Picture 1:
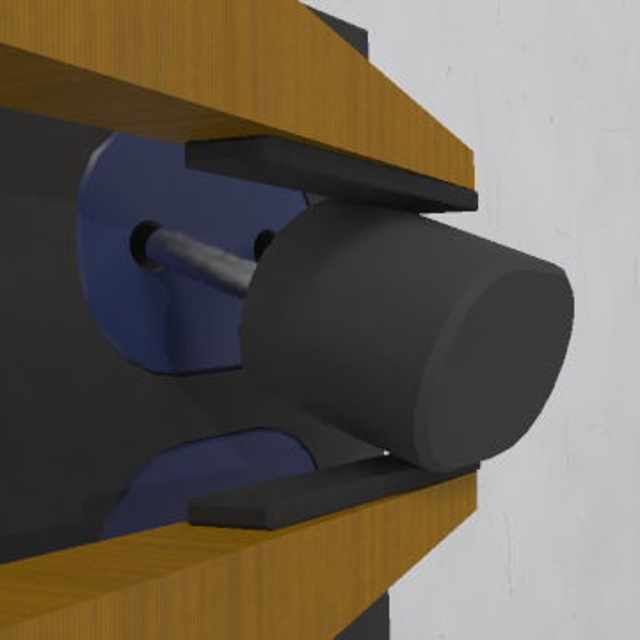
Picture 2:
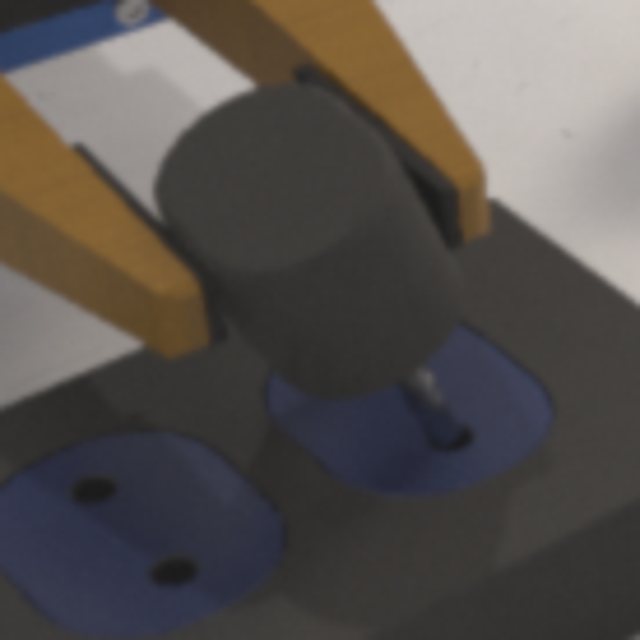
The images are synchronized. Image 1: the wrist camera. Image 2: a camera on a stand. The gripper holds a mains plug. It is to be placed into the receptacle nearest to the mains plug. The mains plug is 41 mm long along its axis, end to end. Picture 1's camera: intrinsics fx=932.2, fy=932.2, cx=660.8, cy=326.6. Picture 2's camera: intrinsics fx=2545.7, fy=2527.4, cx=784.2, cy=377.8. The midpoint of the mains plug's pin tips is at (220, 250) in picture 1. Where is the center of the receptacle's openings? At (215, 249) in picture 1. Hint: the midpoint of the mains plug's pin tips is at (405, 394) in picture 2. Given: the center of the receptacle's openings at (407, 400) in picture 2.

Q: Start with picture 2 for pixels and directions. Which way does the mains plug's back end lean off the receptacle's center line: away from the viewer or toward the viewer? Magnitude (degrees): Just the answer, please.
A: toward, 11°

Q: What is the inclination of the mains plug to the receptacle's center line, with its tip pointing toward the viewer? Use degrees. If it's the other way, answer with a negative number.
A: -11
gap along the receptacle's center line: 1.0 mm
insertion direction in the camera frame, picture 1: [-0.95, 0.01, 0.31]
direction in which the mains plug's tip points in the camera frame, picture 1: [-0.90, -0.34, 0.26]
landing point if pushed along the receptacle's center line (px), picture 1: (214, 250)

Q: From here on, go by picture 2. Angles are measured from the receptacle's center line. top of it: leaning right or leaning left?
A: left

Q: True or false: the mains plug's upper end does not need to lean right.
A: false
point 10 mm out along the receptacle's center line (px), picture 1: (282, 246)
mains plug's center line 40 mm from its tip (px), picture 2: (274, 182)

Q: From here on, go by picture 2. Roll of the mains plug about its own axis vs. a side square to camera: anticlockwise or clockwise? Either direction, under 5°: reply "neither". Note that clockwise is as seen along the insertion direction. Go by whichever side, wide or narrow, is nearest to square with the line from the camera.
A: anticlockwise
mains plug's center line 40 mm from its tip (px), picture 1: (499, 362)
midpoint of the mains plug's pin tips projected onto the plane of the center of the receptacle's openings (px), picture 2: (405, 400)
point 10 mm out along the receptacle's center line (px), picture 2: (400, 336)
